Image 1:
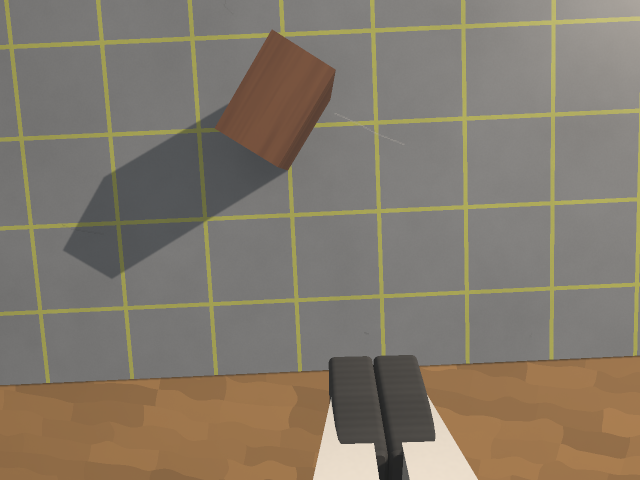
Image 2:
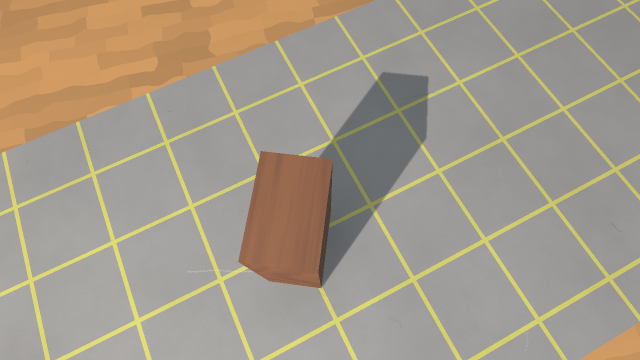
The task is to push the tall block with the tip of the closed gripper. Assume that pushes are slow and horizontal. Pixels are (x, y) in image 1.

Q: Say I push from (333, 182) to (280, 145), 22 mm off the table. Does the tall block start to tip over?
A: No
